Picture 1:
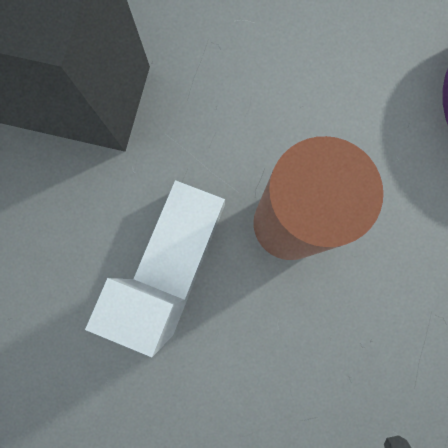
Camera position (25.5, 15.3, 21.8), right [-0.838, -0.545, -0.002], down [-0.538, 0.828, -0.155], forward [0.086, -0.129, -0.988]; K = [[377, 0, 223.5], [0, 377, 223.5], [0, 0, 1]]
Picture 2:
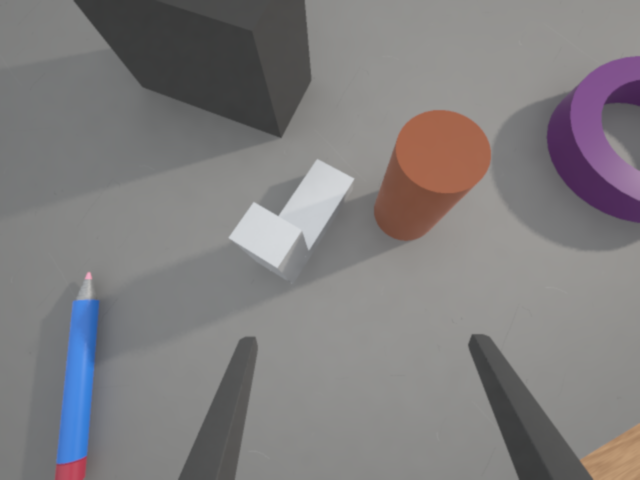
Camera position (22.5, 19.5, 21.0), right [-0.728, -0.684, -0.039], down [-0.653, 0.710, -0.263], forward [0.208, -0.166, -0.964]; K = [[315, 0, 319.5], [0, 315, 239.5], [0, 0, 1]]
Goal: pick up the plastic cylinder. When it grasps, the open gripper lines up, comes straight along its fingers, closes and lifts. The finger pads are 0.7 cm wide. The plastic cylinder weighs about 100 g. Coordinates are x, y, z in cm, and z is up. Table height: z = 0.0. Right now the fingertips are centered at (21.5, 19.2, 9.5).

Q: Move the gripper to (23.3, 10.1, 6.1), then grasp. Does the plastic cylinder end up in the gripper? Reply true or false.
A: true
